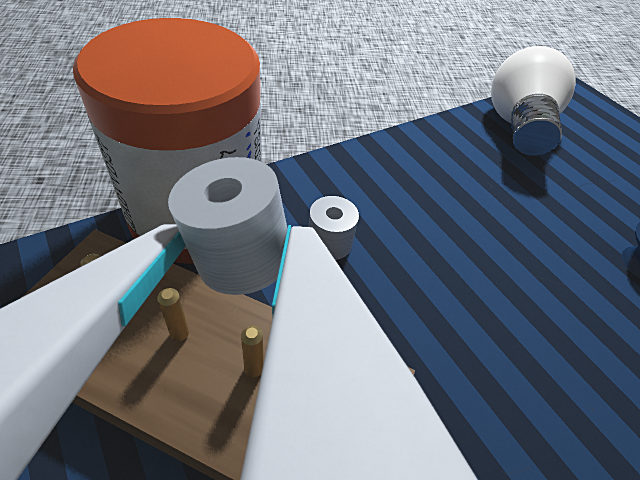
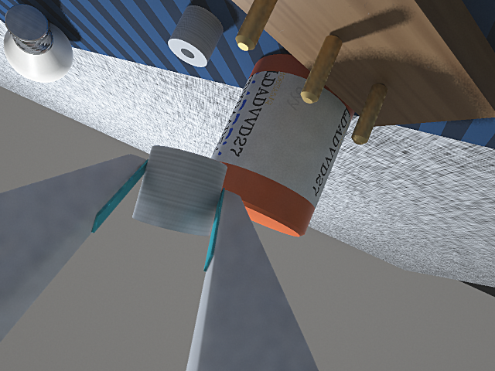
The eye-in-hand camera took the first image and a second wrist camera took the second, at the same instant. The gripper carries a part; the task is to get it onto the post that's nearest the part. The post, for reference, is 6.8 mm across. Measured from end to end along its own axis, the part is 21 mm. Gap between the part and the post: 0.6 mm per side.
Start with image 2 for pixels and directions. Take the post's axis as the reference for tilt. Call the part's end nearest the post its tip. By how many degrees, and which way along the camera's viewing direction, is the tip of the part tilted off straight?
3.3° toward the camera
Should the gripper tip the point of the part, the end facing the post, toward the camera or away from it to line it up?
Away from it
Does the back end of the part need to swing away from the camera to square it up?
No
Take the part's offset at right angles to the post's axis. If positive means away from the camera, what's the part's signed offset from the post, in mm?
-1.1 mm
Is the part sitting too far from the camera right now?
No
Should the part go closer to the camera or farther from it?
Farther
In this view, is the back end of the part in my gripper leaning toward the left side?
No
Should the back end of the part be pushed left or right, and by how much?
Left, 10.7°
